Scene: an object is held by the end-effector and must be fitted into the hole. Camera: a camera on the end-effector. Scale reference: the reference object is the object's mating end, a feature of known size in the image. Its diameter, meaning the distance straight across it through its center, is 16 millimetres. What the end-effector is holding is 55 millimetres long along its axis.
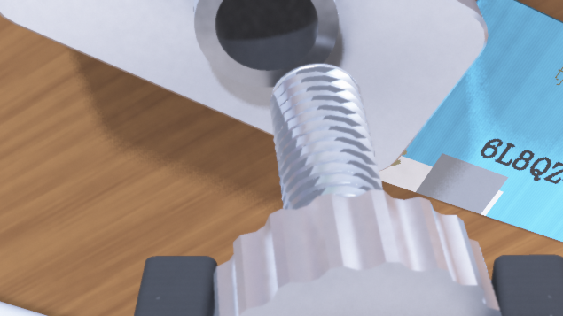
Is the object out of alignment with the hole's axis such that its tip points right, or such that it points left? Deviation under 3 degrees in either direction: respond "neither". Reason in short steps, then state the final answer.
Tip at (315, 99)
30 mm back along its center line: (337, 224)
If it were straight, that would be at (334, 213)
The difference has a component of 1.9 px right
At about 6.73 px/mm, that's 1.9 / 6.73 = 0.3 mm
Its rear end leans asin(0.3 / 30) = 1° that way, so its tip points left
=> neither
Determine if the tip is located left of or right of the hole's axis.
right
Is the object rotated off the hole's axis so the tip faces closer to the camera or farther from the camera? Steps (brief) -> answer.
If it were straight, the object would be seen about 34° from end-on
It's seen about 39° from end-on
Its rear end leans 39 - 34 = 5° farther from the camera, so its tip points closer to the camera
=> closer
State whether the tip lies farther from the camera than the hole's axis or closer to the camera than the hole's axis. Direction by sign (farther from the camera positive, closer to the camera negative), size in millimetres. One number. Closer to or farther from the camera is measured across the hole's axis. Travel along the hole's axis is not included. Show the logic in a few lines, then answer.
Tip at (315, 99), hole at (267, 26)
Gap along the axis ≈ 2.9 mm
Pushed straight in, it lands at (313, 89)
Its miss has a component of 68.5 px farther from the camera
Scale that way ≈ 5.19 px/mm
Offset = 68.5 / 5.19 = 13.2 mm
=> +13.2
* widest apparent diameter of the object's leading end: 85 px
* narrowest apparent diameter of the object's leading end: 67 px
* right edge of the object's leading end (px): (357, 93)
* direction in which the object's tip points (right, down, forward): [-0.17, -0.74, 0.66]
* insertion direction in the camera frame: [-0.15, -0.68, 0.71]
